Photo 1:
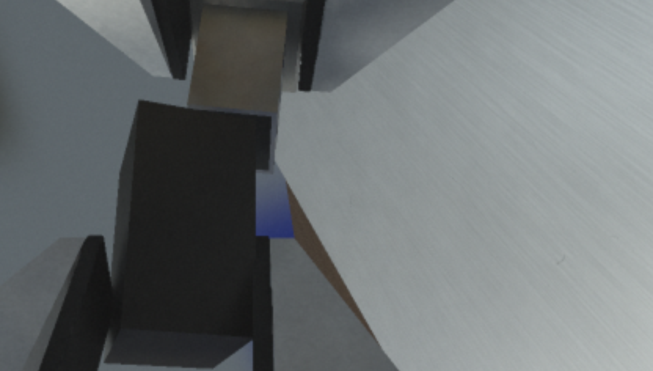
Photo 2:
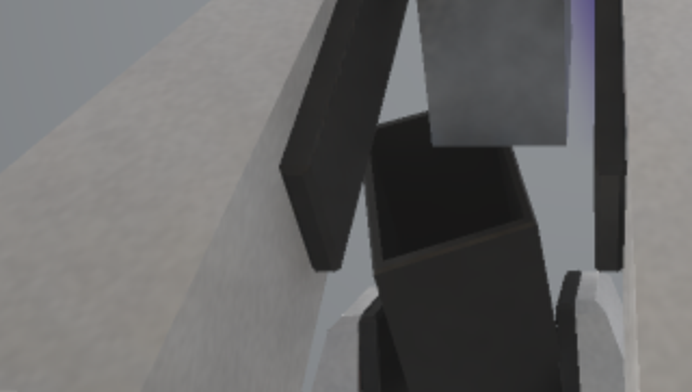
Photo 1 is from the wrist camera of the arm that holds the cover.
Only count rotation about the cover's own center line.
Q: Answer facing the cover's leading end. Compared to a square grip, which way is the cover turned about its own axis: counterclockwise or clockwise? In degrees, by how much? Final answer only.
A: counterclockwise, 17°
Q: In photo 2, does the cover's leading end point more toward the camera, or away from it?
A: toward
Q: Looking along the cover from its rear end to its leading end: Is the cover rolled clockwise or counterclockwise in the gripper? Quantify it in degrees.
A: clockwise, 17°
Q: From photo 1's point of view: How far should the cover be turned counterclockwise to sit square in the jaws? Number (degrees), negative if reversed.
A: 17
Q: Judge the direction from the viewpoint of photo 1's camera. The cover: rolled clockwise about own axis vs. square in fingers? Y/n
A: yes
